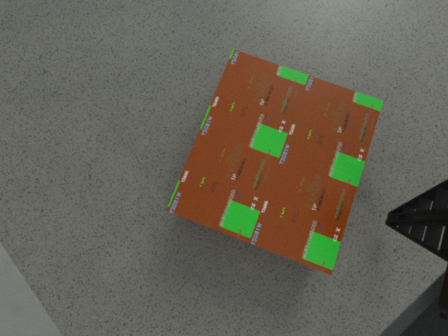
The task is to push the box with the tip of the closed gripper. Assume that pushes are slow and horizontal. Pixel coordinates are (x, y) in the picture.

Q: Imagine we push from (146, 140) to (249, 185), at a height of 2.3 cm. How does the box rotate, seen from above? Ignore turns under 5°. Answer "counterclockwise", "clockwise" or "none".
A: counterclockwise
